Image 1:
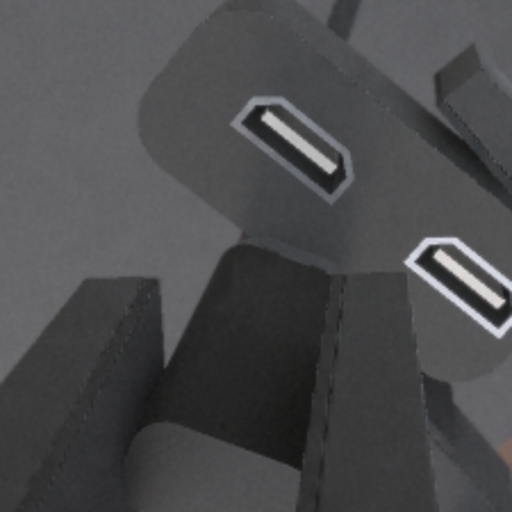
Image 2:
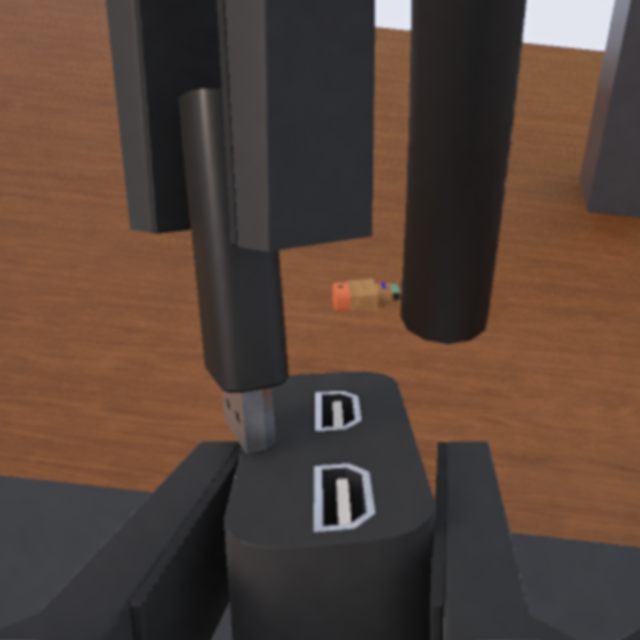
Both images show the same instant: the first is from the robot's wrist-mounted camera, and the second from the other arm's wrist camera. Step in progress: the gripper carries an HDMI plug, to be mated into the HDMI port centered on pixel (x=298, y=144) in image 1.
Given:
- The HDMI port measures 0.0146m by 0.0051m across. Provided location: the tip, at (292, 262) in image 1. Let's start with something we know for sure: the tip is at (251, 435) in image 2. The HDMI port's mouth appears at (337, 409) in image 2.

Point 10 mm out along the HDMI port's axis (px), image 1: (290, 169)
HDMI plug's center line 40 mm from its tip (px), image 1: (233, 439)
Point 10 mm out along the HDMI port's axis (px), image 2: (335, 348)
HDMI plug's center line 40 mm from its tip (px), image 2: (225, 152)
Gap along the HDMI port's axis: 0.4 mm
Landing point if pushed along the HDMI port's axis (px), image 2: (251, 438)
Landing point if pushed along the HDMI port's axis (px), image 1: (292, 261)
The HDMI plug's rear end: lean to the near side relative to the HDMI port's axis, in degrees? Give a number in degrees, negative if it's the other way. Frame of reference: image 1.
-1
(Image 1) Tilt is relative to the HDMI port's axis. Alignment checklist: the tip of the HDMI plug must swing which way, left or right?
left
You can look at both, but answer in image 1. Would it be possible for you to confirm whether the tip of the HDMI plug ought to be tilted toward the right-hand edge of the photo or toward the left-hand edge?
It ought to be tilted toward the left-hand edge.
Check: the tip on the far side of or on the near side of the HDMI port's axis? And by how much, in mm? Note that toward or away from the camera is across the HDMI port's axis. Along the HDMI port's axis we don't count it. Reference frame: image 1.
Far side, 15.1 mm
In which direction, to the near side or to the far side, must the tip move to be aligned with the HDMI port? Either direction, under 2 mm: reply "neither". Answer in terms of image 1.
Near side
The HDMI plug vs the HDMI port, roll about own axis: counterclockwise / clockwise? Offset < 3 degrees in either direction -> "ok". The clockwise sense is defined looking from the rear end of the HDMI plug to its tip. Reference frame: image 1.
Counterclockwise
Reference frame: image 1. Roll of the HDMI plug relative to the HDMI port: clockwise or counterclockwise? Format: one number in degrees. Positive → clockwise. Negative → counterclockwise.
-18
